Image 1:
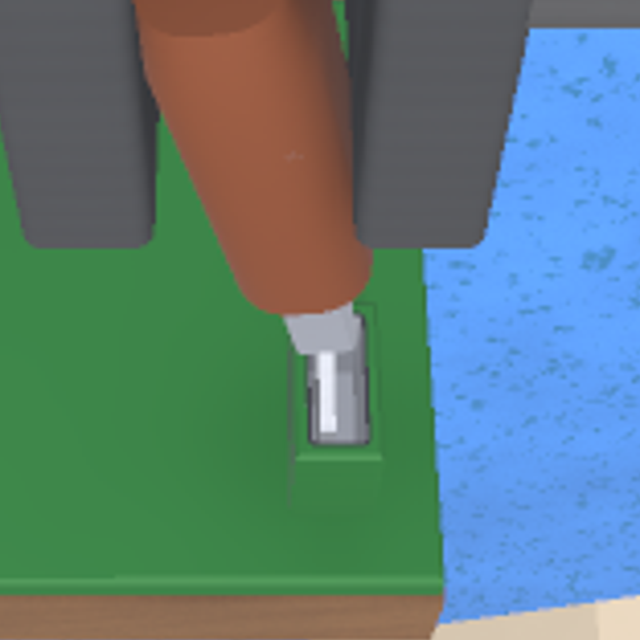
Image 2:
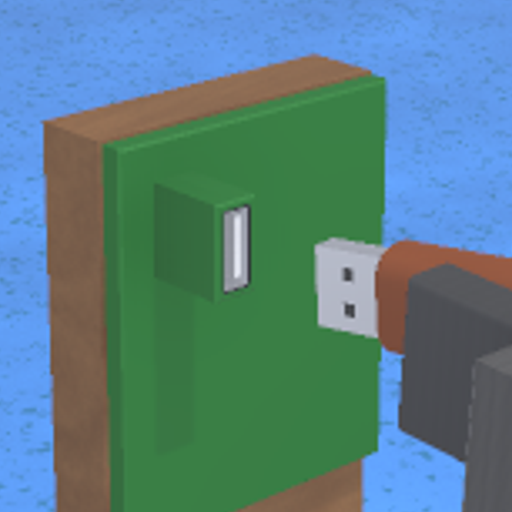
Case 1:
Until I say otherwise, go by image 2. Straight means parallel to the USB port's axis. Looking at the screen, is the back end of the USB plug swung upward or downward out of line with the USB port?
upward

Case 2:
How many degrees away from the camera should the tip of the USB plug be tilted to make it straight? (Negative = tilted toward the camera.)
7°

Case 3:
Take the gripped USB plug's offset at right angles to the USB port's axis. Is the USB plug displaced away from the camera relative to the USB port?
Yes
